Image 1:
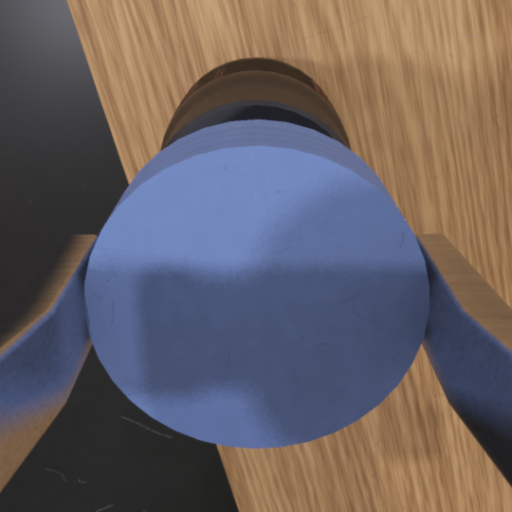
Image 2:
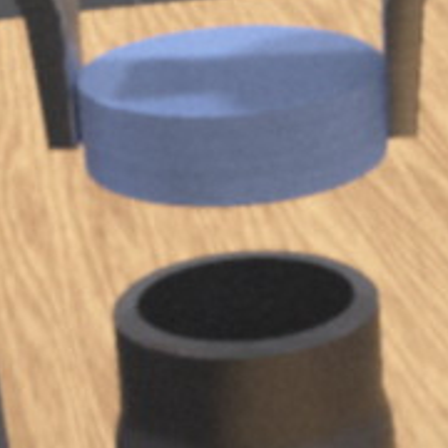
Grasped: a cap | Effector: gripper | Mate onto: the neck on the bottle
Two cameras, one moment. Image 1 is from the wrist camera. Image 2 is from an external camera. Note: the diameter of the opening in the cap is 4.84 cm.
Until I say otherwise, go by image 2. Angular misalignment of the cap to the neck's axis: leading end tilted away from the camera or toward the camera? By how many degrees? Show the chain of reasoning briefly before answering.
If it were straight, the cap would be seen about 71° from end-on
It's seen about 71° from end-on
Its back end leans 71 - 71 = 0°
So: 0 deg
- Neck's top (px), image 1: (255, 206)
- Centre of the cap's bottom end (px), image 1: (256, 263)
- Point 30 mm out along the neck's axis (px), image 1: (255, 273)
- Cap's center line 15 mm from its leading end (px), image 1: (256, 309)
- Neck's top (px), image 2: (245, 297)
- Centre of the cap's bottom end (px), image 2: (236, 154)
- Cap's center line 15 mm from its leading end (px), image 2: (230, 70)
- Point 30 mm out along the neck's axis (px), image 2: (234, 134)
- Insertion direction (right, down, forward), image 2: [0.06, 0.94, 0.33]
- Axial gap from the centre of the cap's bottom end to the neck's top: 26.4 mm
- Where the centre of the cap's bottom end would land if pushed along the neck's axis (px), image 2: (246, 297)
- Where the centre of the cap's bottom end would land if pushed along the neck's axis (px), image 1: (256, 206)
